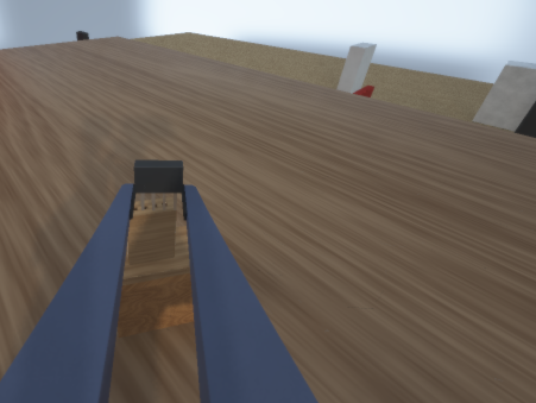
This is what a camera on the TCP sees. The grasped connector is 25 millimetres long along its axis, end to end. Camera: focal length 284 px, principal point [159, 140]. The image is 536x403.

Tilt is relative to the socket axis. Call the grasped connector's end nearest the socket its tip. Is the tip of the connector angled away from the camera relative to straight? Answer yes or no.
no

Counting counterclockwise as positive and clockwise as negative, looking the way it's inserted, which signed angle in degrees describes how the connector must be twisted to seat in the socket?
13°

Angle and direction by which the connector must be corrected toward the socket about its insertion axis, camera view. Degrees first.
13° counterclockwise

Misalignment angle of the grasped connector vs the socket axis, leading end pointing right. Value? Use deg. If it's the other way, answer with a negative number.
1

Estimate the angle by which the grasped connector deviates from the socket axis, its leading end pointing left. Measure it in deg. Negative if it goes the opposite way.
-1

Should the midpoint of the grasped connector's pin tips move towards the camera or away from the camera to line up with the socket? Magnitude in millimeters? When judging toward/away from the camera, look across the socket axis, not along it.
7 mm away

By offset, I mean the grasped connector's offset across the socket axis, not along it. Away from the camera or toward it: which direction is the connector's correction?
Away from the camera.

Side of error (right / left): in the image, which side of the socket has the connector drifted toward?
Right

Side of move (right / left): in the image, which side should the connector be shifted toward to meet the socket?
Left

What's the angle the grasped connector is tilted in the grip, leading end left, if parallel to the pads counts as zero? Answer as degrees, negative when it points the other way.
-1
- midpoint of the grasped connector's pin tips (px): [158, 209]
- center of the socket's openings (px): [150, 206]
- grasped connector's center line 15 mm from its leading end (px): [158, 182]
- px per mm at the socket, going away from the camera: 1.4
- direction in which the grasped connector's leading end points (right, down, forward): [0.00, 0.90, 0.43]
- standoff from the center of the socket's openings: 4 mm
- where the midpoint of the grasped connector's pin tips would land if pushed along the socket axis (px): [158, 216]
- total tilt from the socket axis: 3°
